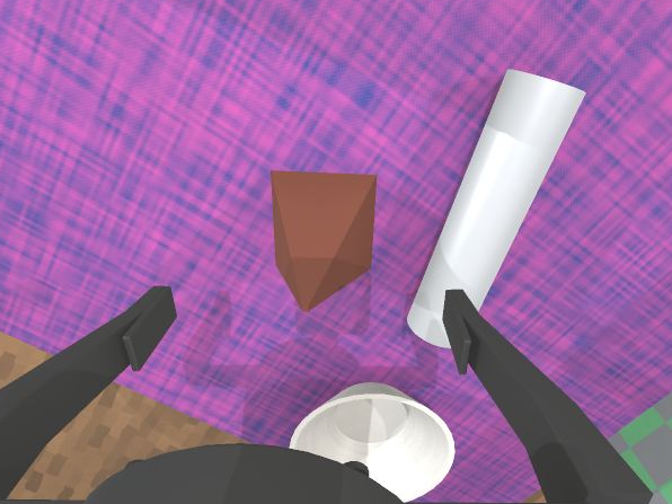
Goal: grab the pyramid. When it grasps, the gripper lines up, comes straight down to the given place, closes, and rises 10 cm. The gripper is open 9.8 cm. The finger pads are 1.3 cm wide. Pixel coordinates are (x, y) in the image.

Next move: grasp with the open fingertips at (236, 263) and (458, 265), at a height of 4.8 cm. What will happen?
It's held firmly, and lifts cleanly.
